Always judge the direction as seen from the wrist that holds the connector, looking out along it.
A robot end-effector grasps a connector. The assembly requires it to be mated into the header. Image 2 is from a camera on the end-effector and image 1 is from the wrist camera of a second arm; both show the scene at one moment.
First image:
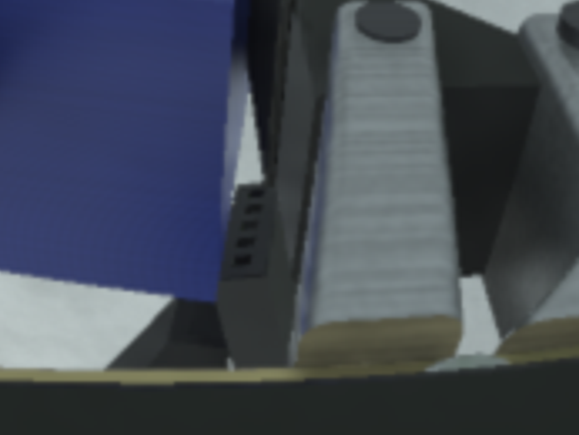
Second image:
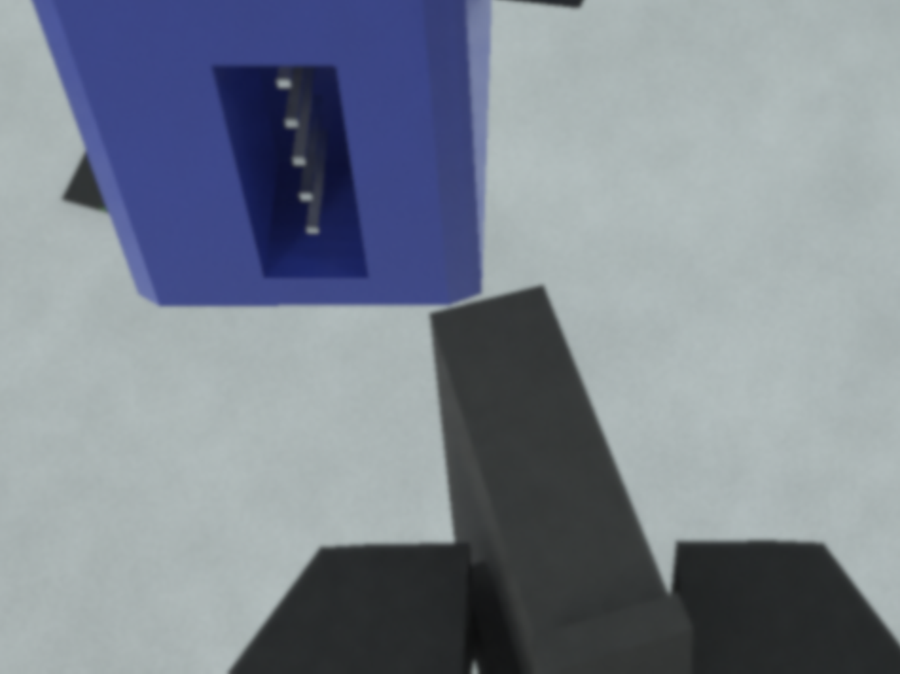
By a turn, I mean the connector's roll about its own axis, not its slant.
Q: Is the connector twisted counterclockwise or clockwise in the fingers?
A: Counterclockwise

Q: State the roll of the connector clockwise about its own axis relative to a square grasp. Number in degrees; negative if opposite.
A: -2
